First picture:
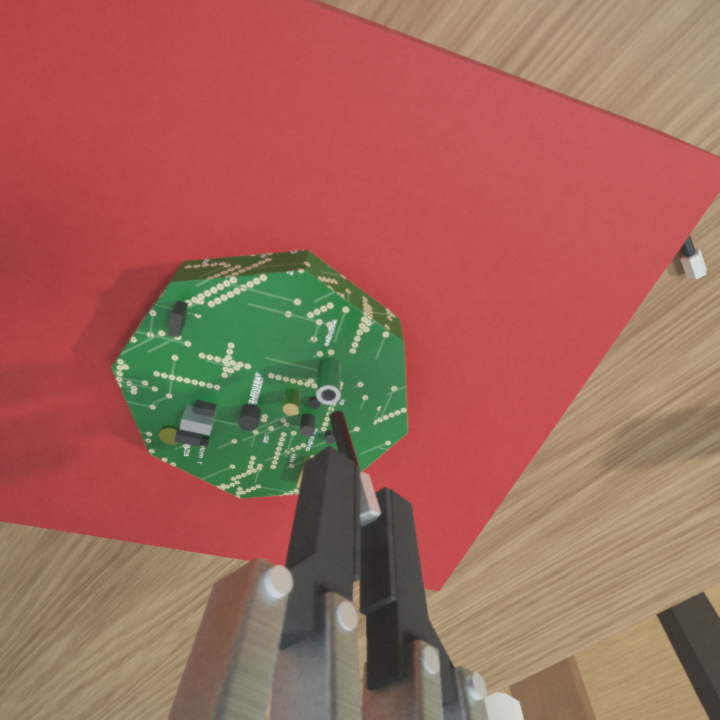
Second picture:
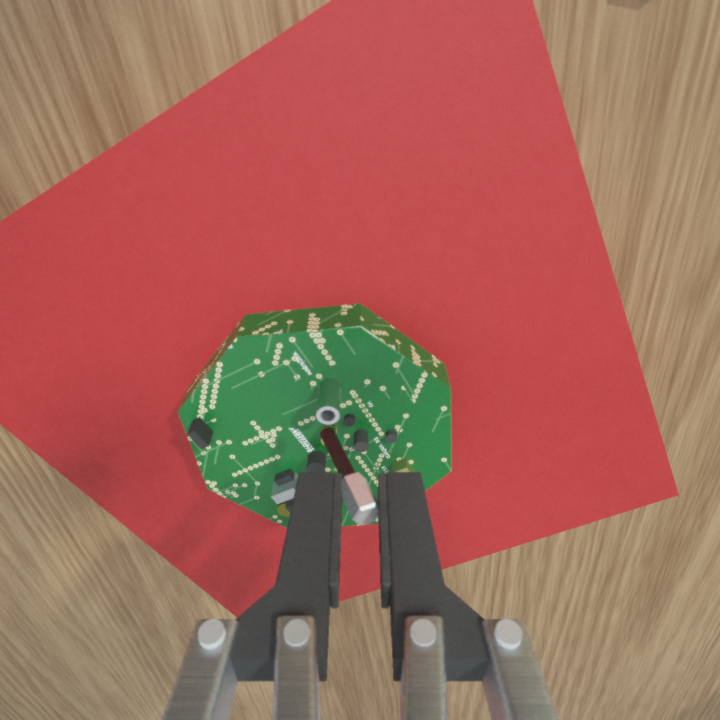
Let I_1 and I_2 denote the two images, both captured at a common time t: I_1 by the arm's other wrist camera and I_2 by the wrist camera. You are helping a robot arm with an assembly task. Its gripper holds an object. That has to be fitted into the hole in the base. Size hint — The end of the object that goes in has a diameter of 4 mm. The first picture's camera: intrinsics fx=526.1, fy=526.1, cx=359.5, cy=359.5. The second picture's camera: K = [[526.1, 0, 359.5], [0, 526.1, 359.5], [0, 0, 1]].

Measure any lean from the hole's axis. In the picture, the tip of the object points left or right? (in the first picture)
left
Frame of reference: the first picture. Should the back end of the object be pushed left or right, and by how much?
Left, 14°
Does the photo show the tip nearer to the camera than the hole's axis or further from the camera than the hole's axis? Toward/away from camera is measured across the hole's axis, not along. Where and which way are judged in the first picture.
nearer
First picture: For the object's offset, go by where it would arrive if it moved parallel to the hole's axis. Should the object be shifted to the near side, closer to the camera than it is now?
No
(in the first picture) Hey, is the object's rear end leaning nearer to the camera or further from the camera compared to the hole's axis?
further
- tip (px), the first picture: (336, 415)
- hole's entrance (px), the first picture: (328, 395)
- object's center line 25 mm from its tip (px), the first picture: (361, 501)
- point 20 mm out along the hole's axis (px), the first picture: (326, 444)
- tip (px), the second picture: (327, 432)
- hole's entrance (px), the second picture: (327, 415)
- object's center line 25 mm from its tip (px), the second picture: (360, 501)
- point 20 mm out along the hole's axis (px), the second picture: (324, 465)
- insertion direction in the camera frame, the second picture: [0.00, -0.56, 0.83]
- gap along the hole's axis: 11 mm
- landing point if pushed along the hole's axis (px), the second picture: (328, 408)
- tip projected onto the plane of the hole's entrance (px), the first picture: (336, 390)
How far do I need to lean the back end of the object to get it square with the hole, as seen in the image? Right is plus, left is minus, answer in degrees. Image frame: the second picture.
-22°
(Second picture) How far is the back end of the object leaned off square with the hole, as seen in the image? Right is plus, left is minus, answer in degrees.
22°
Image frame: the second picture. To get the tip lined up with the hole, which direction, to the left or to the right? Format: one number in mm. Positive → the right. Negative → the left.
0
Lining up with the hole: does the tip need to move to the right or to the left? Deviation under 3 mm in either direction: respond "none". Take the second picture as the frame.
none
